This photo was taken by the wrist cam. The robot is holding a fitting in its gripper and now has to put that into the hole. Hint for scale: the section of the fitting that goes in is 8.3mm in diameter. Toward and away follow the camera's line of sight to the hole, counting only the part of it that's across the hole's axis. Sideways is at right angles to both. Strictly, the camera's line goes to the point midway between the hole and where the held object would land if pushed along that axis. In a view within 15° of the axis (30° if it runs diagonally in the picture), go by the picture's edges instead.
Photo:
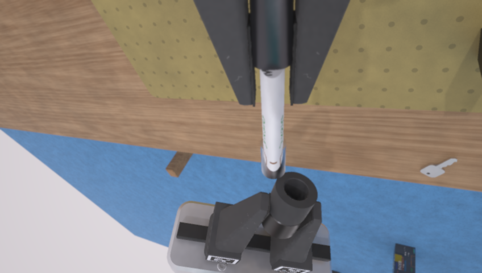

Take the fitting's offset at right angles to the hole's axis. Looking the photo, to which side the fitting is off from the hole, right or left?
Left

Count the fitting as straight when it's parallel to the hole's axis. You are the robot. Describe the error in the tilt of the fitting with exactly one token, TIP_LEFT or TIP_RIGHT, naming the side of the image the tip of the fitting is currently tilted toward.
TIP_RIGHT
